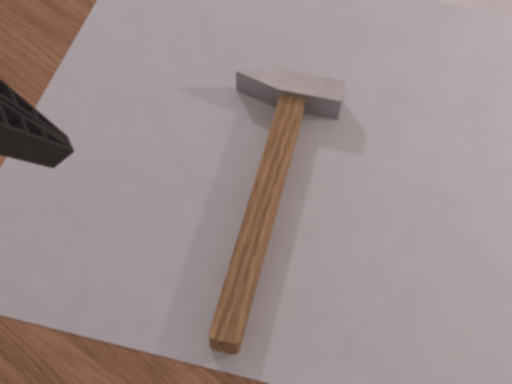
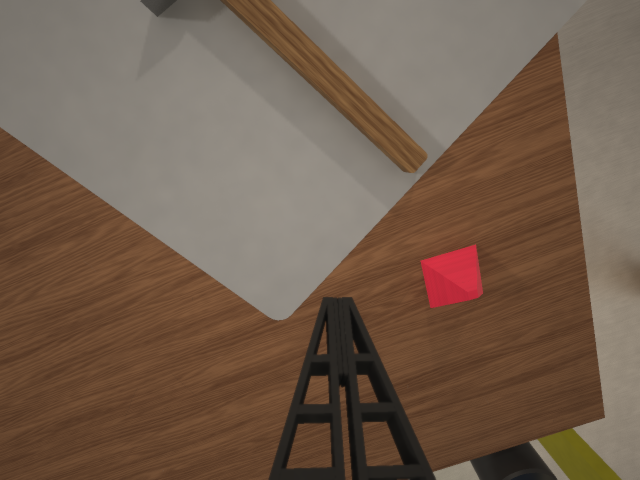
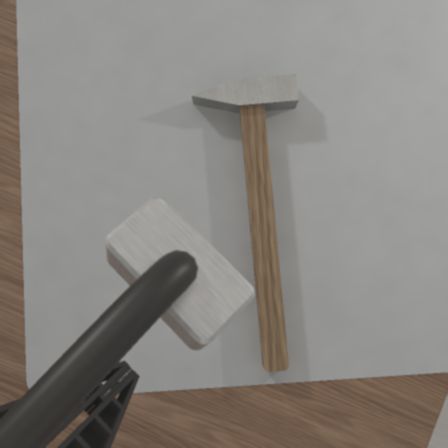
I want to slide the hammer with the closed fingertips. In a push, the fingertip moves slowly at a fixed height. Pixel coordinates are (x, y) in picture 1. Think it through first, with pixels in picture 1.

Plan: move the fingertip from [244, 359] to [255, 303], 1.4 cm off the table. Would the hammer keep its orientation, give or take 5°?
Center of mass: [294, 107]
The line of the push goes through the center of mass.
That leaves almost no lever to turn it.
Answer: Yes.
